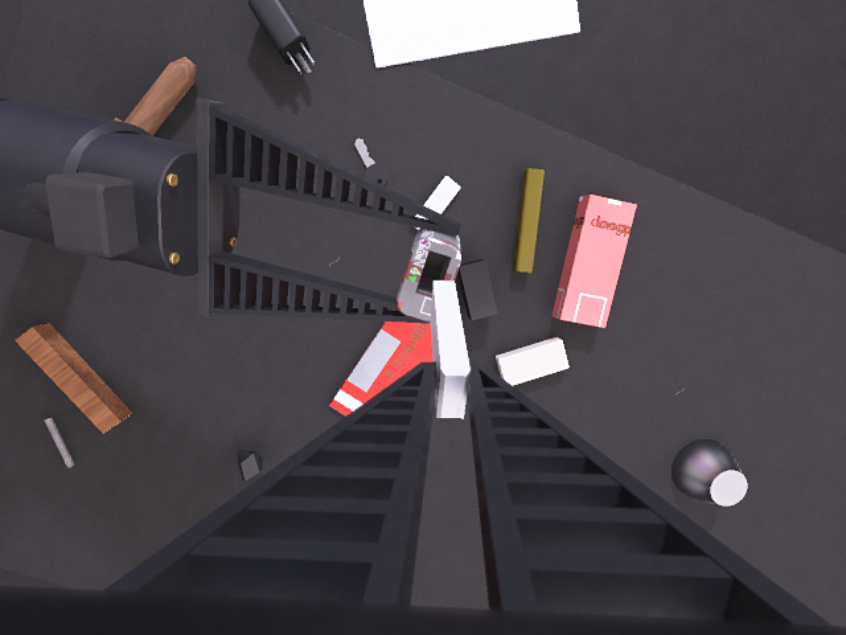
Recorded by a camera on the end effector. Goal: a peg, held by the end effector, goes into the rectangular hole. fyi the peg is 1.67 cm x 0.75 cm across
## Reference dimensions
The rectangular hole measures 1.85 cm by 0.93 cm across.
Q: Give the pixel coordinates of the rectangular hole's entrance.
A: [433, 275]
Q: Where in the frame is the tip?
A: [441, 300]
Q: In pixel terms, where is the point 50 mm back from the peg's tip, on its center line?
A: [452, 391]
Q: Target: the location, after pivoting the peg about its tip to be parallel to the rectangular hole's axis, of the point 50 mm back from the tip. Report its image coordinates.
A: [437, 369]
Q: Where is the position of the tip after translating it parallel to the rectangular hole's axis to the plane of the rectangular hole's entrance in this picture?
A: [443, 282]
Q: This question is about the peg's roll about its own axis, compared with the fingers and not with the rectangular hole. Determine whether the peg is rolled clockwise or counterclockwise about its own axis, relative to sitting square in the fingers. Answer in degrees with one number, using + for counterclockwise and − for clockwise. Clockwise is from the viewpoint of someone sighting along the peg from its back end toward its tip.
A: -5
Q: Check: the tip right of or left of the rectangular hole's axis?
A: Right
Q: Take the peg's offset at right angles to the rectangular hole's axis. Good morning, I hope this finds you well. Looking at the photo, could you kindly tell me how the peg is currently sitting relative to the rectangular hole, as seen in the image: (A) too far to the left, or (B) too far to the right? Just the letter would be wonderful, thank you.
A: B
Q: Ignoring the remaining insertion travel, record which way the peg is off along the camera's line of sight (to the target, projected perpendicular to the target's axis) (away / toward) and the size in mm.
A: Away, 2.6 mm
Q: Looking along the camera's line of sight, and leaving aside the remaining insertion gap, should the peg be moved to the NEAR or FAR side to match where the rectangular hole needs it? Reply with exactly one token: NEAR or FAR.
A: NEAR
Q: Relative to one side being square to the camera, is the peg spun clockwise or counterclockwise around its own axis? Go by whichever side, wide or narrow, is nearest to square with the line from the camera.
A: Clockwise
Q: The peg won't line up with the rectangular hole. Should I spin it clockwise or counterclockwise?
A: Spin it 14° clockwise.
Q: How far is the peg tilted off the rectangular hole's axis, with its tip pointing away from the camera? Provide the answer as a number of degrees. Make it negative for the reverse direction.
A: -8
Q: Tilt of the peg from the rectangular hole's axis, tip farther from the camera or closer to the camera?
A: Closer
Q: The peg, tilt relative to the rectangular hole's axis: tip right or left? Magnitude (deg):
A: Left, 5°
